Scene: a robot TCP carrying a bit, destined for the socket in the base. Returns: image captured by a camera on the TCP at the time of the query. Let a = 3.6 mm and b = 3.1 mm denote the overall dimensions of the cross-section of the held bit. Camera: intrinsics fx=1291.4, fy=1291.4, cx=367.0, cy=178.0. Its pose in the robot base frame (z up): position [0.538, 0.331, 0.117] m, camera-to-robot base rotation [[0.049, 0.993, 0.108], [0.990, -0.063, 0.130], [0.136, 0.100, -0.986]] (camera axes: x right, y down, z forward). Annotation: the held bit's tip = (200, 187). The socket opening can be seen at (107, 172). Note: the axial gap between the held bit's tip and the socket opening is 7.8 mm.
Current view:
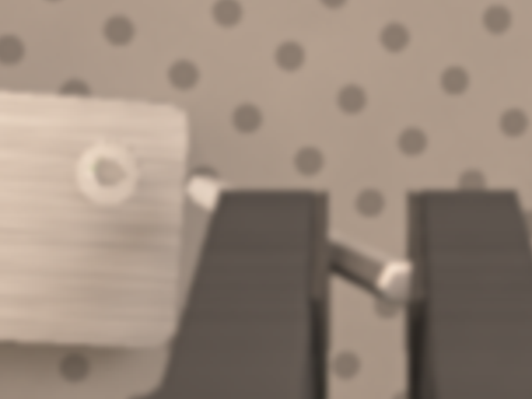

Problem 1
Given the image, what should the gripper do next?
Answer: Tilt the bit's back end 13° left, pivoting on its tip. Turn it 5° clockwise, as seen from its back end. Shift the bit 12 mm left and 1 mm toward the top of the picture. Then slide it straight in.

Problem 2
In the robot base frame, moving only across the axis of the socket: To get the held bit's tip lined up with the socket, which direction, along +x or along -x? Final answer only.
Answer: -x

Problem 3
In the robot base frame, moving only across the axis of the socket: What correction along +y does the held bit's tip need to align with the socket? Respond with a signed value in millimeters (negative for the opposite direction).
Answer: -12

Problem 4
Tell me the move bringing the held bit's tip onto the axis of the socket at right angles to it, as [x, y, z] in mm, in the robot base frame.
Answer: [-1.9, -12.1, 0.0]

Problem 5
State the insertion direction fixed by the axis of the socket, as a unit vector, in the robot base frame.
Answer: [0.00, 0.00, -1.00]

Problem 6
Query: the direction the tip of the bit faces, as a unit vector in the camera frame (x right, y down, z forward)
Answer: [-0.36, -0.11, 0.93]

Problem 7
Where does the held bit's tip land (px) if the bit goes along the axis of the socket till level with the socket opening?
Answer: (200, 181)

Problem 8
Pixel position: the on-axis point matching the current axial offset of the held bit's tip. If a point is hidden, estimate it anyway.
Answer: (104, 178)

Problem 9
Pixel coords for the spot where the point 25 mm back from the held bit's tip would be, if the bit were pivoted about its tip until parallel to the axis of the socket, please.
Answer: (202, 212)
